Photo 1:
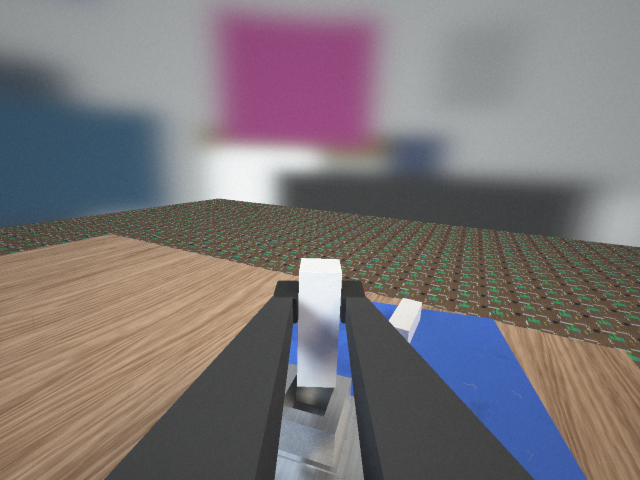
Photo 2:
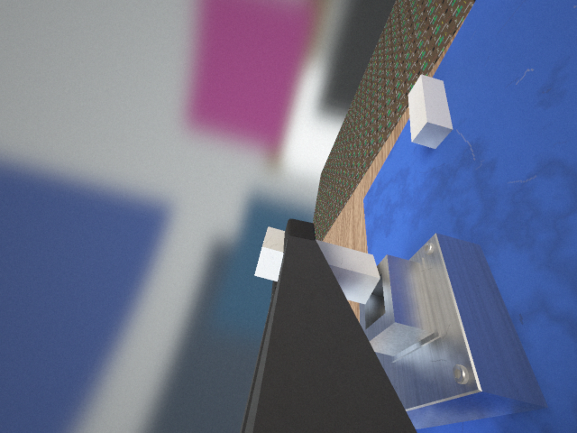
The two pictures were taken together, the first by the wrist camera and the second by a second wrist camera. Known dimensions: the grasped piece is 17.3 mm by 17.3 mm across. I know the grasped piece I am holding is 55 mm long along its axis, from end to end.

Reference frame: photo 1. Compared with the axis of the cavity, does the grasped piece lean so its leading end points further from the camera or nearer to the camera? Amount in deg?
0°
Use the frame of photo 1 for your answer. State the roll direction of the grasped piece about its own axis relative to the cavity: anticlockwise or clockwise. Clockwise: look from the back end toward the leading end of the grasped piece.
Anticlockwise
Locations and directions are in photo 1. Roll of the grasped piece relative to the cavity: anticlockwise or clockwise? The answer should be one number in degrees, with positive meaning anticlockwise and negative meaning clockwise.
17
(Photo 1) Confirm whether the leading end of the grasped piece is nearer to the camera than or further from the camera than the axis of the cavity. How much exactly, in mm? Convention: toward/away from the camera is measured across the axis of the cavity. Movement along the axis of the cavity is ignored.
Further, 11 mm
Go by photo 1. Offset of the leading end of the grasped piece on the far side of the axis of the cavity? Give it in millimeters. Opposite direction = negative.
11
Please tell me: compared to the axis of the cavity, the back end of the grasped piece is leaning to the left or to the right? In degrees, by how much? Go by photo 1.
0°
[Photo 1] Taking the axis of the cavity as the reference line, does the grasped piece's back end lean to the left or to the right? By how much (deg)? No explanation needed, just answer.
0°
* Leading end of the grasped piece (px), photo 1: [316, 374]
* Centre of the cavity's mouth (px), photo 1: [308, 393]
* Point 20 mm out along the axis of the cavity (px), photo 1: [309, 354]
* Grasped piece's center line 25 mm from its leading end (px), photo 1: [318, 327]
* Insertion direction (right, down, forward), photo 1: [-0.03, 0.97, 0.26]
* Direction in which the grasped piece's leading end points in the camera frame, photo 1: [-0.03, 0.97, 0.26]
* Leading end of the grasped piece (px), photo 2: [369, 279]
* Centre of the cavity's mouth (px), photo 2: [373, 301]
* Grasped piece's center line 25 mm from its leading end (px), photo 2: [320, 266]
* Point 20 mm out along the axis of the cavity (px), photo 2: [332, 290]
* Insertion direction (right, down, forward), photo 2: [0.96, 0.26, 0.05]
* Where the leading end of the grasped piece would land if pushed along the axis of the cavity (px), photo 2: [371, 279]
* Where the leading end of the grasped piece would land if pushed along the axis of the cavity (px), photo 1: [316, 376]
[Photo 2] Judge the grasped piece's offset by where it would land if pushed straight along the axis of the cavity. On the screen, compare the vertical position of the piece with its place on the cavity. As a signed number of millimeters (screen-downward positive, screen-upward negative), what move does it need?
+10 mm
